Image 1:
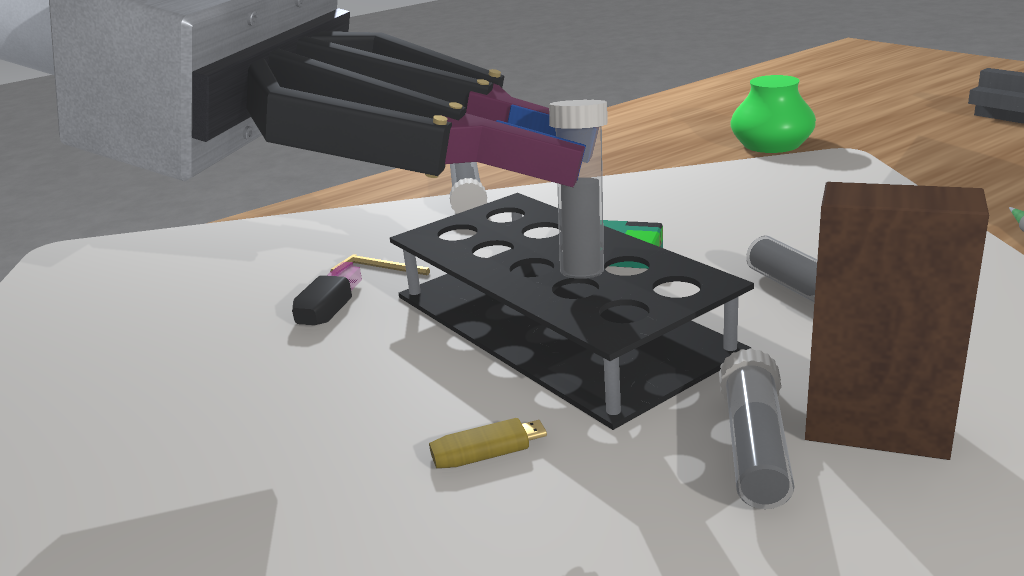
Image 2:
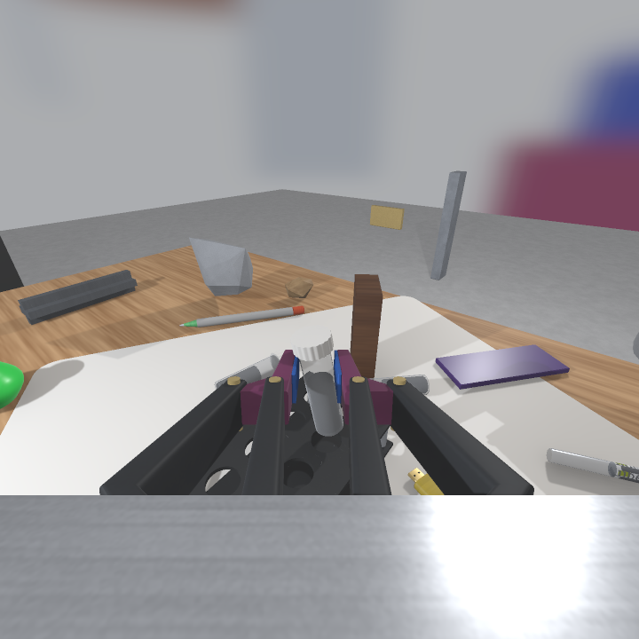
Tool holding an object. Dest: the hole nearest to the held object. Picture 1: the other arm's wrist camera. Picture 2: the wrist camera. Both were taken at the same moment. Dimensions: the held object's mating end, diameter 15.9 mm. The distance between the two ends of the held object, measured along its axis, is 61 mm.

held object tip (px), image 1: (582, 272)
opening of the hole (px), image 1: (575, 287)
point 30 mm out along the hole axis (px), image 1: (570, 212)
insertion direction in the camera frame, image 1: [0.09, 0.89, 0.44]
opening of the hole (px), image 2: (326, 439)
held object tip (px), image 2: (329, 426)
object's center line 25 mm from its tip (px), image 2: (322, 392)
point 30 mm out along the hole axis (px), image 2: (327, 399)
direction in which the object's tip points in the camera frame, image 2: [0.17, 0.86, 0.49]
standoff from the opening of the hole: 7 mm
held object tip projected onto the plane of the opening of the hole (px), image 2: (329, 435)
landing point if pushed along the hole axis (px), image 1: (583, 290)

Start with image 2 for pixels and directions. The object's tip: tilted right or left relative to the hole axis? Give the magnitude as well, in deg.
10° right

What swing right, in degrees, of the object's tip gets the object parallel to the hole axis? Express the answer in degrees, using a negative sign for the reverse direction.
-10

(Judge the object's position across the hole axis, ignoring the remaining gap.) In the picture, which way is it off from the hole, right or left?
right

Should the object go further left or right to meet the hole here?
left

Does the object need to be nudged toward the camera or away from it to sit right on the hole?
Toward it

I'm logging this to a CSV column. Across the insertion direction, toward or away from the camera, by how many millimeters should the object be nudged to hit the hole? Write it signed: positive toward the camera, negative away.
3
